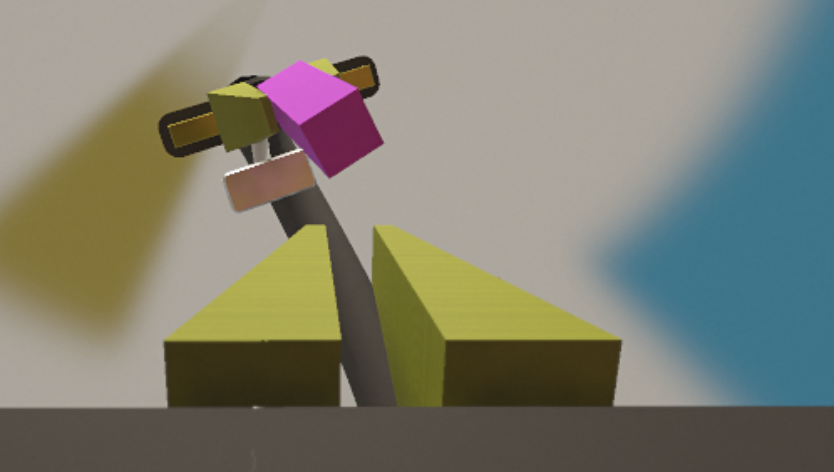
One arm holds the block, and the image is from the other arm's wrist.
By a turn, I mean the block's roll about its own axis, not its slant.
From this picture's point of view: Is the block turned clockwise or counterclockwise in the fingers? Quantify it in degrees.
counterclockwise, 15°

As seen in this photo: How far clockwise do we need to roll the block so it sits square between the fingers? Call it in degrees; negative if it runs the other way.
+15
